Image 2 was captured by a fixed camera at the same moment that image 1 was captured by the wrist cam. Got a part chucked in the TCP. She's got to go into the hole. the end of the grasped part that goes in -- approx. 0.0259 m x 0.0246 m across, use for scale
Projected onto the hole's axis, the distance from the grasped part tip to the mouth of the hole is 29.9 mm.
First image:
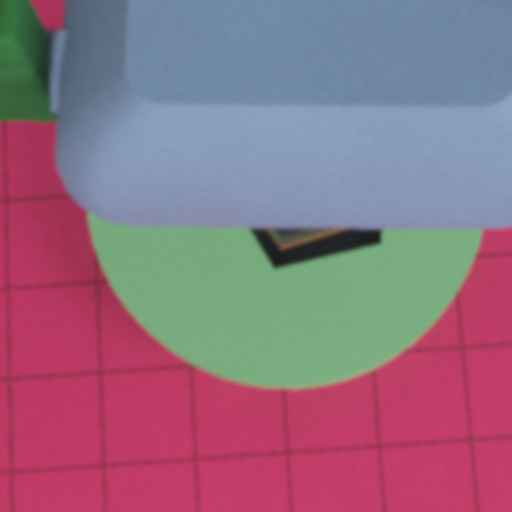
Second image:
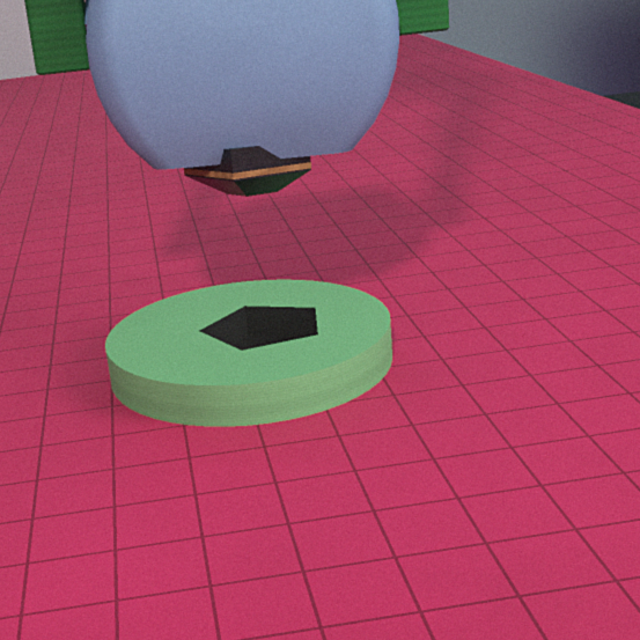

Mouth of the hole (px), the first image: (310, 184)
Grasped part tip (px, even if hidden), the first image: (314, 160)
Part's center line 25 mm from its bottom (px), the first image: (317, 99)
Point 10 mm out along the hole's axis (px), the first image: (309, 170)
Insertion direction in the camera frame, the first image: [0.01, 0.24, 0.97]
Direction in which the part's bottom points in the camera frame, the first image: [-0.01, 0.31, 0.95]
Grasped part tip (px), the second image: (254, 191)
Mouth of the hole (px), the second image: (263, 325)
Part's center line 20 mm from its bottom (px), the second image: (245, 90)
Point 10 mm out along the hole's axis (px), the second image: (259, 281)
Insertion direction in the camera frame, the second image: [0.10, 0.92, 0.37]
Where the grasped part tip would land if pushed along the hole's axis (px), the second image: (268, 329)
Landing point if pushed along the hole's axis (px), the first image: (315, 202)
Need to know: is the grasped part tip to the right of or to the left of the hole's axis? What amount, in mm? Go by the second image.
0.9 mm right
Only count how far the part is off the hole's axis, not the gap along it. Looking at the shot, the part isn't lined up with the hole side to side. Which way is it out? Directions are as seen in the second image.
Right
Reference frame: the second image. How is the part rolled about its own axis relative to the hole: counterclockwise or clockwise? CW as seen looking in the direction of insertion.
Counterclockwise
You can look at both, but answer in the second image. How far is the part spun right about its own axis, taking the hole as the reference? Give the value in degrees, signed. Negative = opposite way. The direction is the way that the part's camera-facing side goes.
4
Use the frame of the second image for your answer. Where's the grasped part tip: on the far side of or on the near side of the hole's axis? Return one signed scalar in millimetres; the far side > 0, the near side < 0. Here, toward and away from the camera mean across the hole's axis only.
-2.9
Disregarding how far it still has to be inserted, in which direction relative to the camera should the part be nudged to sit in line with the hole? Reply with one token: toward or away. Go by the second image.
away
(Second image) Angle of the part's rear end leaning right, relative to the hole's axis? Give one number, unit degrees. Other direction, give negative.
1
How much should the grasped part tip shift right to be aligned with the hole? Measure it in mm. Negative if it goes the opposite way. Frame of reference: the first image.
-0.8
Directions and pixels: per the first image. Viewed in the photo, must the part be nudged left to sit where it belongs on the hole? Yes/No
Yes
